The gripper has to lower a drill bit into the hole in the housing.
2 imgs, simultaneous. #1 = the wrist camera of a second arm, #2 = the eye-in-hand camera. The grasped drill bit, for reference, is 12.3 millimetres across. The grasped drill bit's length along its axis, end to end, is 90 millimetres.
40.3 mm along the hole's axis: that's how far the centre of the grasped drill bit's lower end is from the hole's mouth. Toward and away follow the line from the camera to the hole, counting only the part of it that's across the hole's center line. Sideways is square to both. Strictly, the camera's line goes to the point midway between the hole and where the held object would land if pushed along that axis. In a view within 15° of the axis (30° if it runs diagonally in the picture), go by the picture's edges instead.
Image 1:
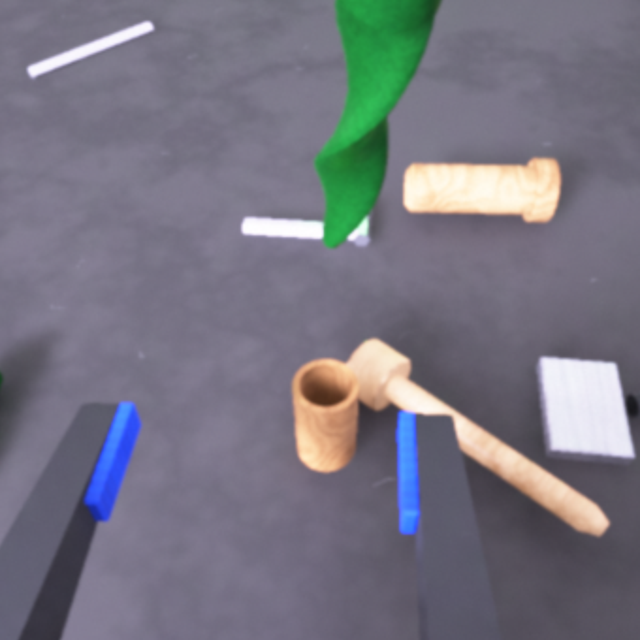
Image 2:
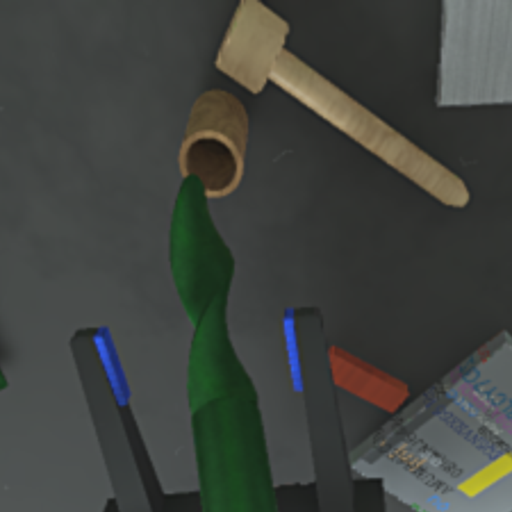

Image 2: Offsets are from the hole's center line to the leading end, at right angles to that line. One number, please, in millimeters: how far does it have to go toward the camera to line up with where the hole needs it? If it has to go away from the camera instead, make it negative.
-9.3 mm
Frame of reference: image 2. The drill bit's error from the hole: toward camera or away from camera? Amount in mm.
Toward camera, 9.3 mm.
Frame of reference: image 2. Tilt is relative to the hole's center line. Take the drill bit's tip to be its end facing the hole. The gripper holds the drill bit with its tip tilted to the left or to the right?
The tip is tilted to the left.
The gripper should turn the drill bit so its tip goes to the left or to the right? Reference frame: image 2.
So the tip goes to the right.
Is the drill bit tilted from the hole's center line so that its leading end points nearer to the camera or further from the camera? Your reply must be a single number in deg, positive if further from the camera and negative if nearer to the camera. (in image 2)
-15
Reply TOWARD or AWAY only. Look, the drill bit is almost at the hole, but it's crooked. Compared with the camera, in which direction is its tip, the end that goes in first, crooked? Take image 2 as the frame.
TOWARD
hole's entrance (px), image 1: [325, 385]
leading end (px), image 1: [337, 221]
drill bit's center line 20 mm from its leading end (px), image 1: [352, 156]
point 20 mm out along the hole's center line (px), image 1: [324, 328]
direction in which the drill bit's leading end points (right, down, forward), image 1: [-0.11, 0.28, 0.95]
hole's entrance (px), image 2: [210, 164]
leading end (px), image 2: [193, 199]
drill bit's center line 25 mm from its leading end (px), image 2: [208, 300]
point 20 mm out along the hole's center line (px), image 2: [203, 201]
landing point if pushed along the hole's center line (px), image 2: [210, 122]
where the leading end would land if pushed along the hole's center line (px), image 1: [336, 355]
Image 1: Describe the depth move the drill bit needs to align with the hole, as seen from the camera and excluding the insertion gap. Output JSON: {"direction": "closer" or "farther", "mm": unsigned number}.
{"direction": "closer", "mm": 9.2}
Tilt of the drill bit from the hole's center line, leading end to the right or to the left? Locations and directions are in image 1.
left
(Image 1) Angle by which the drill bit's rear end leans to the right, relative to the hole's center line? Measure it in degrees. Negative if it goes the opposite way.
6
